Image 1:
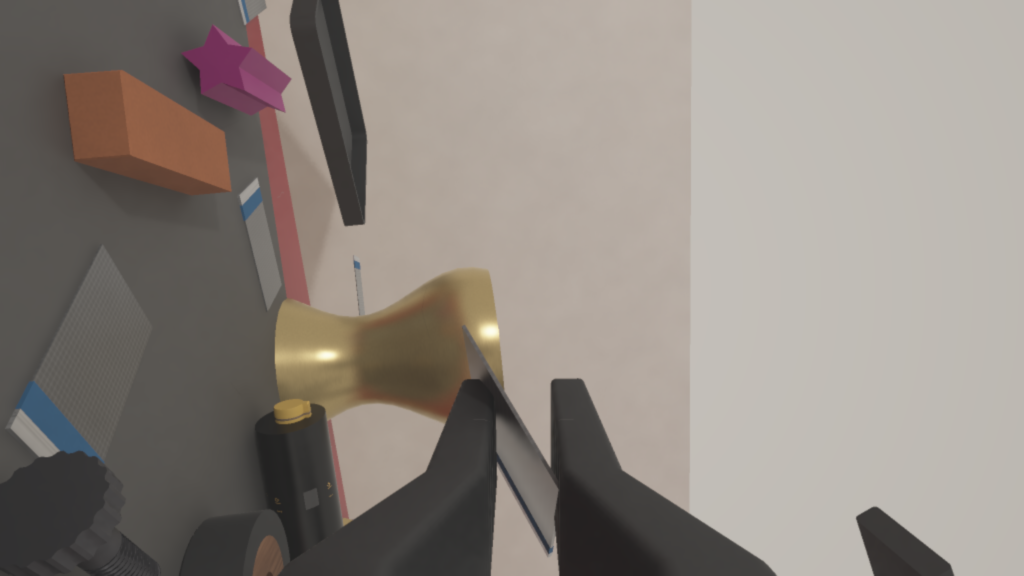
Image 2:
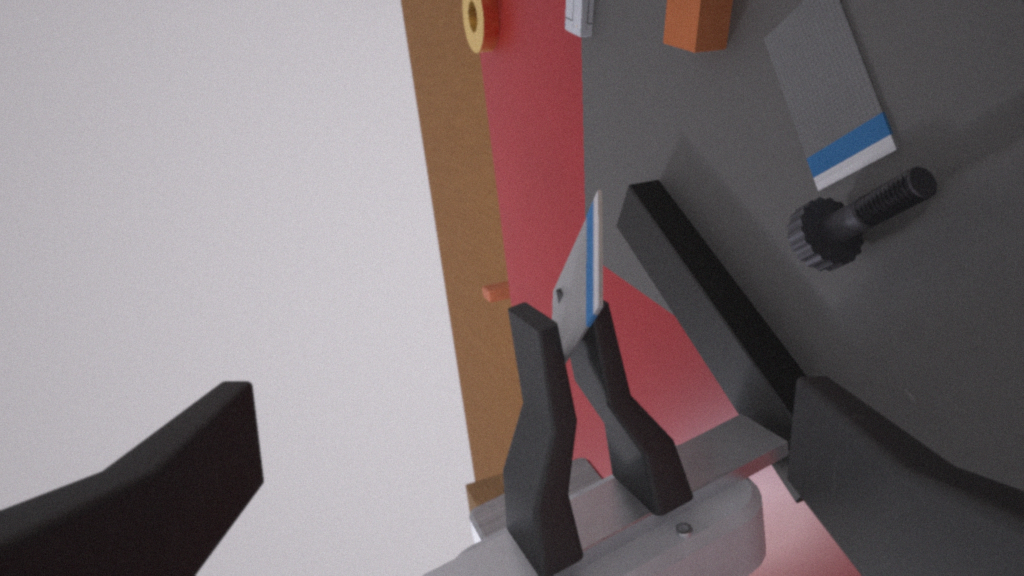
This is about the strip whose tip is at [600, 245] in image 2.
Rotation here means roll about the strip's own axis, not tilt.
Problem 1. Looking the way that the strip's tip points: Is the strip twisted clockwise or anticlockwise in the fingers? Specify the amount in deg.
Anticlockwise, 29°

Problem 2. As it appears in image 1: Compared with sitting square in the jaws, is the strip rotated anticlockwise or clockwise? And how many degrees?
Anticlockwise, 29°

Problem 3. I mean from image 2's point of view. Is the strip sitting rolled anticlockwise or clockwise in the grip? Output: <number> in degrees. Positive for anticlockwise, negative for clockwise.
-29

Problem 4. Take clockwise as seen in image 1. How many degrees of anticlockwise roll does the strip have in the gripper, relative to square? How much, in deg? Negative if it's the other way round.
29
